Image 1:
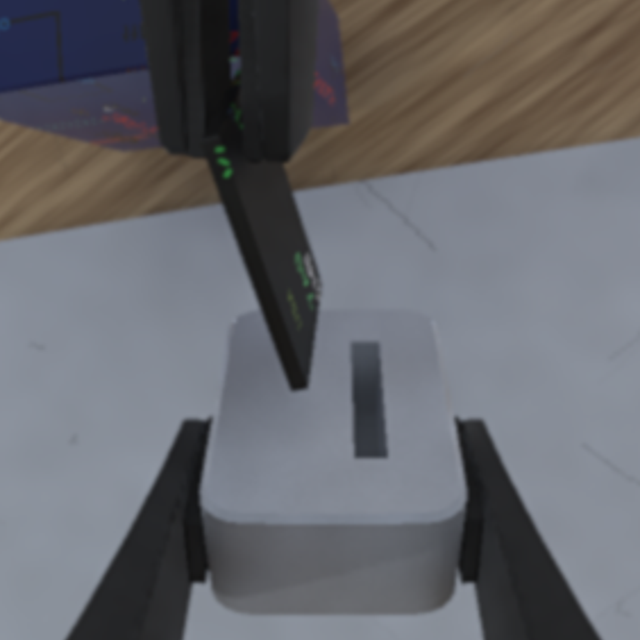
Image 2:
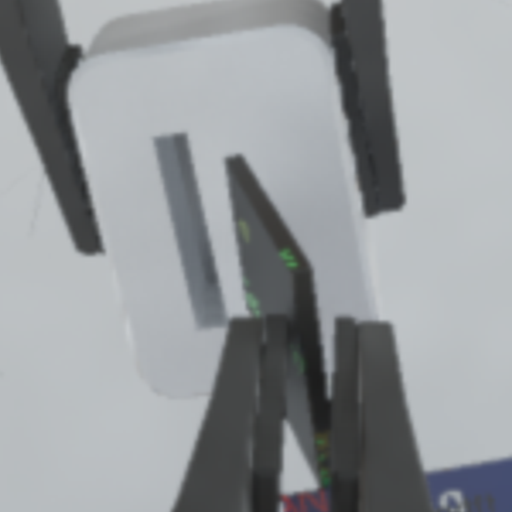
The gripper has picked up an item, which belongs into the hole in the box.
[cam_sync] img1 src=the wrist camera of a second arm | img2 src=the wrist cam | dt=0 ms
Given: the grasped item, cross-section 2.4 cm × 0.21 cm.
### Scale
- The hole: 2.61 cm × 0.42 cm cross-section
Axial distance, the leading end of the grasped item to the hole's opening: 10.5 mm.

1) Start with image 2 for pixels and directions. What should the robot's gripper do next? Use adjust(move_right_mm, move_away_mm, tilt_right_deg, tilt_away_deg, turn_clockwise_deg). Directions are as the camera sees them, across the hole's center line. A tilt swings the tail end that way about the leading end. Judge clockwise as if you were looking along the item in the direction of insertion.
adjust(-6.7, 4.0, -15, 6, -3)
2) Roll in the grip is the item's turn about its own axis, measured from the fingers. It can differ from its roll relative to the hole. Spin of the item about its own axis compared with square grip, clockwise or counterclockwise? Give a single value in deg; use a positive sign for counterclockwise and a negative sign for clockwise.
9
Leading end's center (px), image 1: (308, 334)
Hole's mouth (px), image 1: (367, 395)
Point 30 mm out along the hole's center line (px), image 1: (372, 186)
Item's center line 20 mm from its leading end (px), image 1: (260, 193)
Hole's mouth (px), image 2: (191, 234)
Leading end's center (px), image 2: (246, 253)
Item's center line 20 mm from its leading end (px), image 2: (287, 330)
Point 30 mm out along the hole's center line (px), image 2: (162, 360)
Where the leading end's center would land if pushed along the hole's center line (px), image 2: (252, 215)
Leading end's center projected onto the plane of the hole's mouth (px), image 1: (309, 401)
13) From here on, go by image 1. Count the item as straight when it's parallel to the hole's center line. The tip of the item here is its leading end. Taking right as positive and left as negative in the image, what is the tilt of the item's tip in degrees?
16°
